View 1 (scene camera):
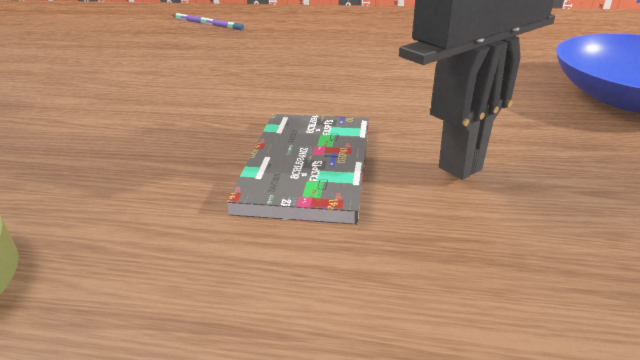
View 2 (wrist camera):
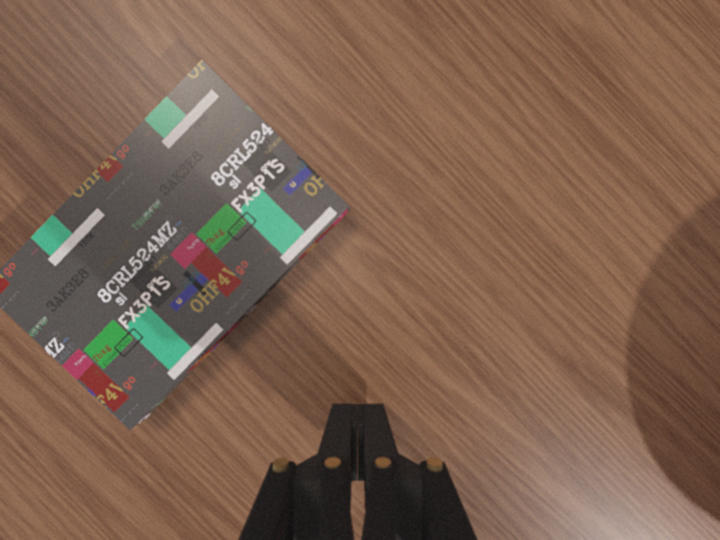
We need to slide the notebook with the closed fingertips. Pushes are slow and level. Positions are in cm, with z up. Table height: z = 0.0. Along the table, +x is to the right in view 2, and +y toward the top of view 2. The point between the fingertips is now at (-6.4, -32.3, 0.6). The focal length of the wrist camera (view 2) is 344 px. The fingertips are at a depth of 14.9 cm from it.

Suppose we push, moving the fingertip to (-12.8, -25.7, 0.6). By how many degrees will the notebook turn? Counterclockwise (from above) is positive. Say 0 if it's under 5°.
0

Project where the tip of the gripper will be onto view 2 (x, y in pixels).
(206, 275)
